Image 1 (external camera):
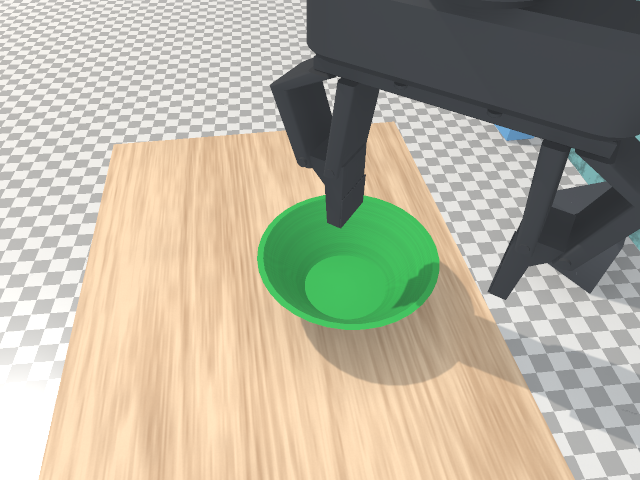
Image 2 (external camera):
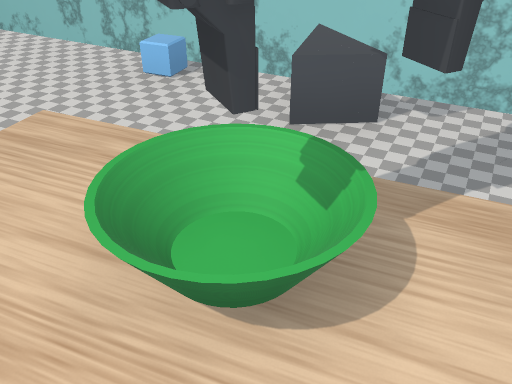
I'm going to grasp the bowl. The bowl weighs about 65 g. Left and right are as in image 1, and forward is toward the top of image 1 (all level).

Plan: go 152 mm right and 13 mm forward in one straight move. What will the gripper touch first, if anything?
Nothing
